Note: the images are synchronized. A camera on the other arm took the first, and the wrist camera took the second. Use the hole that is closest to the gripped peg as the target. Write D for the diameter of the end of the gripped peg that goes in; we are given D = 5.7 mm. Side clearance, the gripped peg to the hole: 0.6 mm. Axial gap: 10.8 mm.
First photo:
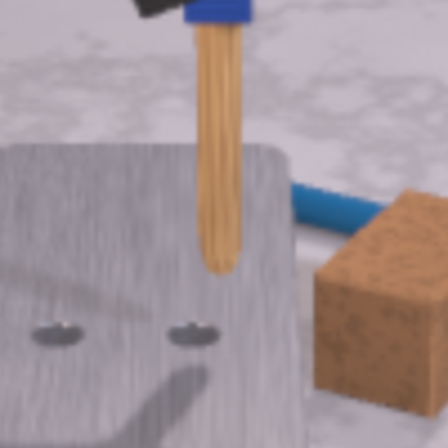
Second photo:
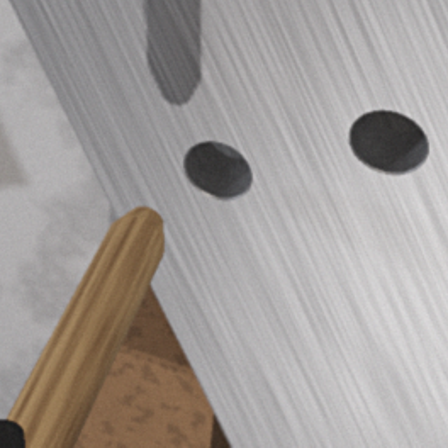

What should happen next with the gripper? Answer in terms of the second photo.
Shift the gripped peg 4.0 mm to the right and 1.2 mm toward the viewer. Then slide it straight in.
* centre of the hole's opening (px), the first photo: [193, 334]
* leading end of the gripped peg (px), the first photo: [220, 269]
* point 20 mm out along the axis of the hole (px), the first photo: [191, 199]
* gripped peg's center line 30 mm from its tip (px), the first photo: [218, 55]
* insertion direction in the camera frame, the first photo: [0.05, 0.91, 0.42]
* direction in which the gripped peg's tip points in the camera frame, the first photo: [0.05, 0.91, 0.40]
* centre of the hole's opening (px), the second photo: [217, 171]
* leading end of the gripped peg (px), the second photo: [146, 220]
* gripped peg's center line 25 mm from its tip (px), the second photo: [54, 404]
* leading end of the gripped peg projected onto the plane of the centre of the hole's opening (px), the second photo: [178, 160]
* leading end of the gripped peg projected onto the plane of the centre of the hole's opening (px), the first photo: [220, 341]
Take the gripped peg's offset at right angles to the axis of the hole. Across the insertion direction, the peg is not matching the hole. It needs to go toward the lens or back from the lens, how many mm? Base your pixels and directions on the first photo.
Back from the lens, 2.0 mm.
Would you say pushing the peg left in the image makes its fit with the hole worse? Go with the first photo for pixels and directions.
No
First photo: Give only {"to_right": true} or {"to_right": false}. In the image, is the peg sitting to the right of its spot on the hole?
{"to_right": true}
